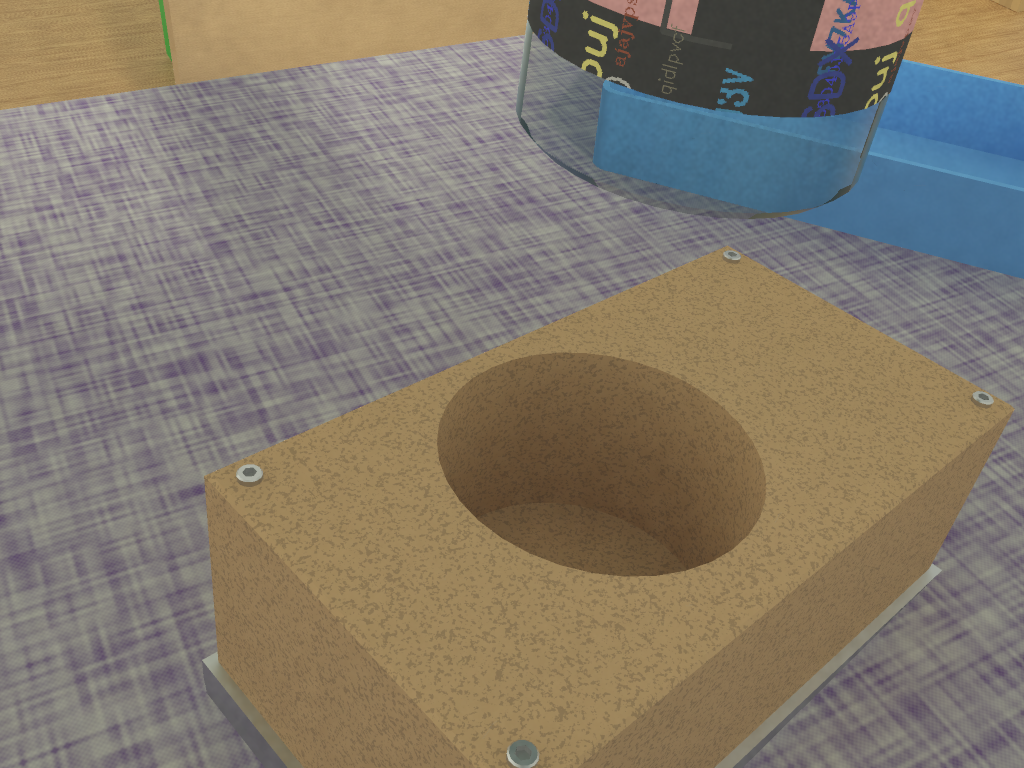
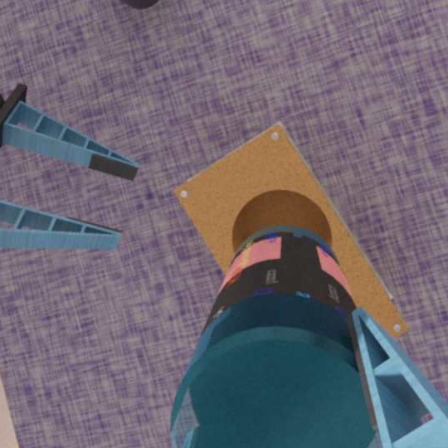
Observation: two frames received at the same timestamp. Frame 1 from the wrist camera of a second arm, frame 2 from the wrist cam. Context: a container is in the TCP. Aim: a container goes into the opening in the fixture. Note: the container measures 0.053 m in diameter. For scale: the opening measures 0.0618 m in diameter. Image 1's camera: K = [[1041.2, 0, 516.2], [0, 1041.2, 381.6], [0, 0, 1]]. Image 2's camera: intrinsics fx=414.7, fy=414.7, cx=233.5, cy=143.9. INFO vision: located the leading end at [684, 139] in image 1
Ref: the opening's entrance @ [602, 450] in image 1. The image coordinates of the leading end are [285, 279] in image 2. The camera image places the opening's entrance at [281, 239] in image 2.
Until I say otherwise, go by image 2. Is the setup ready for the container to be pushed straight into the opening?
Yes. It's lined up and straight, so slide it straight in.
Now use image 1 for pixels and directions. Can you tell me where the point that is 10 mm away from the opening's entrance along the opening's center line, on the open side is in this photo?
[611, 409]
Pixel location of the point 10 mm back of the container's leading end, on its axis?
[700, 76]
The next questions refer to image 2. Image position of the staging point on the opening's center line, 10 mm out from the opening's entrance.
[281, 243]
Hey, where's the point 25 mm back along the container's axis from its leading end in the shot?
[284, 301]
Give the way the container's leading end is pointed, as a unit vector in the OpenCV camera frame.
[0.13, -0.04, 0.99]
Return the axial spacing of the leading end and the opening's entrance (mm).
61
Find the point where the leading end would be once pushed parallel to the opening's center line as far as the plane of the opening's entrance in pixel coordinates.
[285, 243]
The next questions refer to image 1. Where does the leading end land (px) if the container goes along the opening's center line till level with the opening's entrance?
[612, 440]
